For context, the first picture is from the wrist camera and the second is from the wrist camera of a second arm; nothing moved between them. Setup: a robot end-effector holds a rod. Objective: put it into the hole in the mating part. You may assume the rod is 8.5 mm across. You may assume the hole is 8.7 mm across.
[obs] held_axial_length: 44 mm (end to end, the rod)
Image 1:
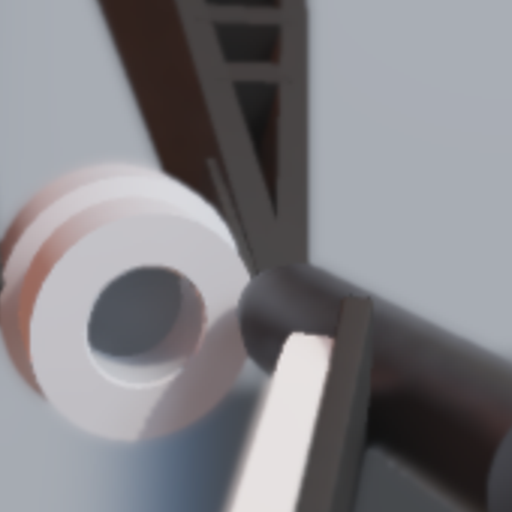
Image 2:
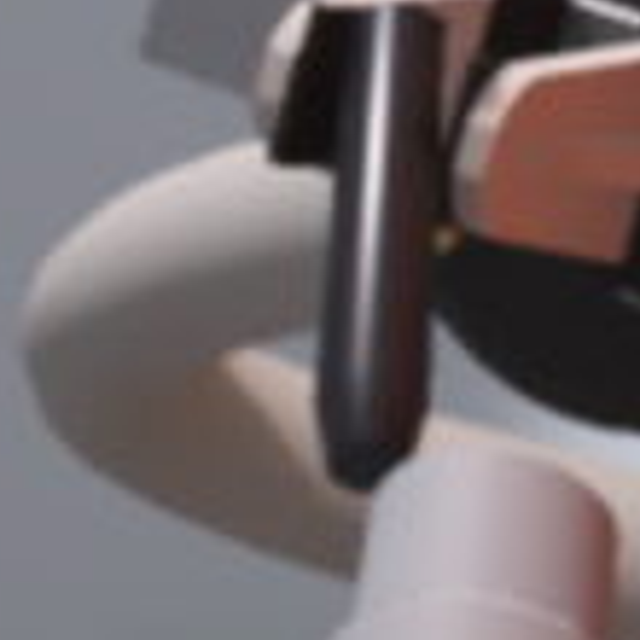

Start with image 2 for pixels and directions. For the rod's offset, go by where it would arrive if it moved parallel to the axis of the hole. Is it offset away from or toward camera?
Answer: Toward

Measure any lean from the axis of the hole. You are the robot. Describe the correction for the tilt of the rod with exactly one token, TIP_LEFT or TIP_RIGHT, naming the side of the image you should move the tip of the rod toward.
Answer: TIP_LEFT

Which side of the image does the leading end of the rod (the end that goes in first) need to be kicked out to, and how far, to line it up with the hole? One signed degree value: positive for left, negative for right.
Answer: 6°

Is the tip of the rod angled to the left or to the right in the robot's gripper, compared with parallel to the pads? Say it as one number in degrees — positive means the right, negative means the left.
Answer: 29

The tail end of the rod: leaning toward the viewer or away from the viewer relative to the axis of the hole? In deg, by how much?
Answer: 1 deg away

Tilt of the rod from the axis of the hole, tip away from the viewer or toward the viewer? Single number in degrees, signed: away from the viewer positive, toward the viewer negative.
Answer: -1
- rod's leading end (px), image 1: [273, 307]
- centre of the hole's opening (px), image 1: [146, 326]
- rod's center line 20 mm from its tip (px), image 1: [376, 369]
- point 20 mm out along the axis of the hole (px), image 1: [196, 391]
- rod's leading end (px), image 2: [367, 467]
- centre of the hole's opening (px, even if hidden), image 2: [494, 528]
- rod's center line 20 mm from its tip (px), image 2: [382, 245]
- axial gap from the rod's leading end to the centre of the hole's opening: 3 mm
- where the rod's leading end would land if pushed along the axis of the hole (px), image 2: [361, 499]
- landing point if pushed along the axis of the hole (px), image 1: [266, 300]
